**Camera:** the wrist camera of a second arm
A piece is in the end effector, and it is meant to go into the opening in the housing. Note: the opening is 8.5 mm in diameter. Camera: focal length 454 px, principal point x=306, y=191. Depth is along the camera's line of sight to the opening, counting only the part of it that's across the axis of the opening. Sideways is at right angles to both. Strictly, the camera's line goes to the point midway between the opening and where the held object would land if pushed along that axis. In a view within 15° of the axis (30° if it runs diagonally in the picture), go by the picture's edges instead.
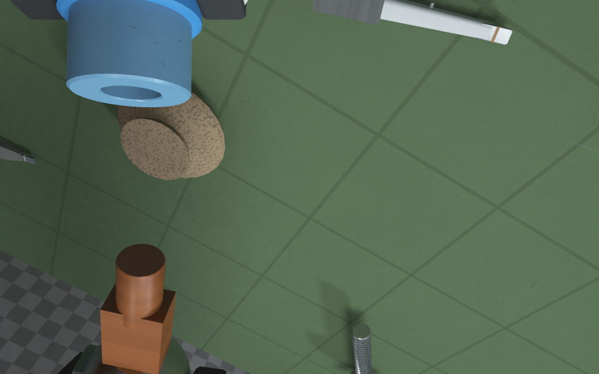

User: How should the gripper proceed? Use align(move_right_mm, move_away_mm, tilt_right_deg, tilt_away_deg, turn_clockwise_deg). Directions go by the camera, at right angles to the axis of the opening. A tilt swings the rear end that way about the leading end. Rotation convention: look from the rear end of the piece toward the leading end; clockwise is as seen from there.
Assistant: align(-1.8, -4.1, 0, -41, 0)
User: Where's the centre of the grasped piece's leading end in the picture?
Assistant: x=141, y=259
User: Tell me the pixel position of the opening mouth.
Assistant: x=131, y=94
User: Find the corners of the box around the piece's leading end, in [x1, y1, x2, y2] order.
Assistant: [115, 242, 165, 277]
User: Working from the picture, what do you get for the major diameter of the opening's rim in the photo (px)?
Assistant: 61 px
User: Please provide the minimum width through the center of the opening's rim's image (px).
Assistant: 14 px
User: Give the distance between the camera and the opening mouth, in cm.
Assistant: 7.5 cm
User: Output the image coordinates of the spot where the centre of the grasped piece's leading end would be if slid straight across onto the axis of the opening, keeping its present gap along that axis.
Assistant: x=128, y=262
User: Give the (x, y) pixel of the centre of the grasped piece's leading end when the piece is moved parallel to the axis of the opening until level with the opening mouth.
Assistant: x=144, y=101
